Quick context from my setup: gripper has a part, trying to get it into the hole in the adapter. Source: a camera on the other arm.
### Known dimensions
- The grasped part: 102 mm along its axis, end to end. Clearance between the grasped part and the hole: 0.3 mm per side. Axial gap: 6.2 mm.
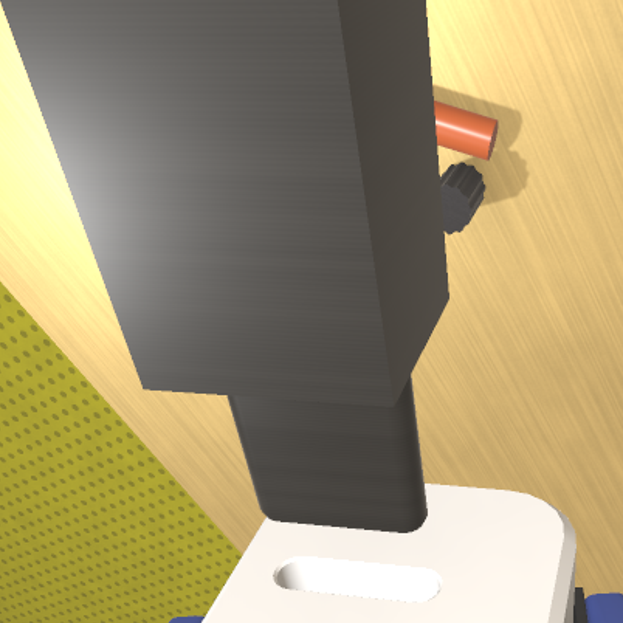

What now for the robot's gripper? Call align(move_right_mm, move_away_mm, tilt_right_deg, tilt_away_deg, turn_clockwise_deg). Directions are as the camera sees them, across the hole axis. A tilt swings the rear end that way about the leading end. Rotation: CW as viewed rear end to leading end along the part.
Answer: align(0.0, 0.0, 0, 0, 0)

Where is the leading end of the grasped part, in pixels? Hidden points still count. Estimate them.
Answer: (344, 515)

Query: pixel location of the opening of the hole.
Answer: (357, 578)

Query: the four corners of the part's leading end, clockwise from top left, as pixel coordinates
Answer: (275, 497), (426, 511), (417, 534), (261, 520)

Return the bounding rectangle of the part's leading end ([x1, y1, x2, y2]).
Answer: [261, 497, 426, 534]

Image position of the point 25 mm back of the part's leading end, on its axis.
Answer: (264, 133)

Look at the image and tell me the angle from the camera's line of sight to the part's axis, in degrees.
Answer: 52°

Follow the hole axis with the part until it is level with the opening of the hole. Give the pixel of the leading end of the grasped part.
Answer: (357, 578)

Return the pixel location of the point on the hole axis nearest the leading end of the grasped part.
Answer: (344, 515)

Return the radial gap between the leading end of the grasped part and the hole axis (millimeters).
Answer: 0.0 mm
